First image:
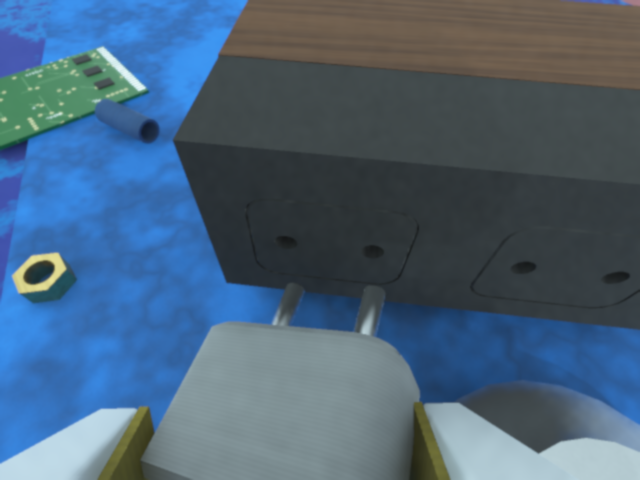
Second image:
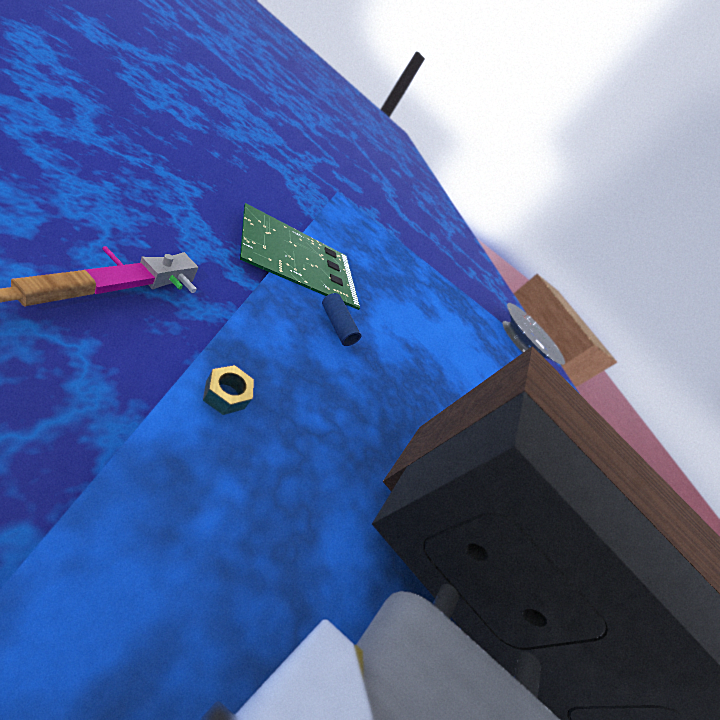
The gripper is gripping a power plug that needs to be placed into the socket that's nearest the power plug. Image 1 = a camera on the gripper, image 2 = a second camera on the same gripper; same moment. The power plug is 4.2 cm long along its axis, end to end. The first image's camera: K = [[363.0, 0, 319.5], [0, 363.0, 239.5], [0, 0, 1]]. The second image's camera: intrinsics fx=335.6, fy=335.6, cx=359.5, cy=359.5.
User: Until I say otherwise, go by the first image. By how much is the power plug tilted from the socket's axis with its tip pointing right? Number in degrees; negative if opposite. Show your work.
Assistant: Tip at [333, 288]
30 mm back along its center line: [286, 433]
If it were straight, that would be at [317, 442]
The difference has a component of 32.1 px left
At about 5.89 px/mm, that's 32.1 / 5.89 = 5.4 mm
Its rear end leans asin(5.4 / 30) = 10° that way, so its tip points right
Answer: 10

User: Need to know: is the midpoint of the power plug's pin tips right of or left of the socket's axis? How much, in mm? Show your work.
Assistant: Tip at [333, 288], socket at [328, 247]
Gap along the axis ≈ 6.9 mm
Pushed straight in, it lands at [336, 261]
Its miss has a component of 9.1 px right
Scale that way ≈ 4.46 px/mm
Offset = 9.1 / 4.46 = 2.0 mm
Answer: 2.0 mm right

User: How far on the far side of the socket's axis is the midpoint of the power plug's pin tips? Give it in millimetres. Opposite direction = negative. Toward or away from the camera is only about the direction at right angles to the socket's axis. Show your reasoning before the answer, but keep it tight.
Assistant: The first image: tip at [333, 288], socket at [328, 247]
The second image: tip at [487, 623], socket at [505, 584]
Let g be the gap along the axis, d the offset away from the first image's camera, and s the offset to the right in the first image
s ≈ 2.0 mm
In the first image it looks 8.8 mm out along the axis: 0.82 g + 0.57 d - 0.01 s = 8.8
In the second image it looks -2.4 mm across the axis (right is positive): -0.7 d + 0.71 s = -2.4
Solving: g = 7.0 mm, d = 5.5 mm
Answer: 5.5

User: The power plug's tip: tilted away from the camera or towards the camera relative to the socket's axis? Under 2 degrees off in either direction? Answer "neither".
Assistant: Away

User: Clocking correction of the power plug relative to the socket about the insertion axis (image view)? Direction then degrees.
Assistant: CW 24 deg

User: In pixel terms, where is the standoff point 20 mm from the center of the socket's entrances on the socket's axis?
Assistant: [318, 334]

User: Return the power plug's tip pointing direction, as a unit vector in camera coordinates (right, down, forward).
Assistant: [0.29, -0.73, 0.61]

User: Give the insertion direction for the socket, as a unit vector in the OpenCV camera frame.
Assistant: [0.11, -0.80, 0.59]

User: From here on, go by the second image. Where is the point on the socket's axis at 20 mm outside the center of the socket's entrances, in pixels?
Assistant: [492, 678]

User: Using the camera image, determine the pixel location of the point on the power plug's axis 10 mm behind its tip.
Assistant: [476, 663]

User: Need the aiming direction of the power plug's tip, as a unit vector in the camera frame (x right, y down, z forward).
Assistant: [0.55, -0.14, 0.82]

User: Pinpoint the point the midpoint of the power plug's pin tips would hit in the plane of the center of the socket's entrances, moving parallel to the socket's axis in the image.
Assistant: [492, 596]

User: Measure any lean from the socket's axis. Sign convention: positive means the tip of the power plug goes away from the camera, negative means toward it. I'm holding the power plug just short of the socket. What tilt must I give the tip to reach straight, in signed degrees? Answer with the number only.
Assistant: -10
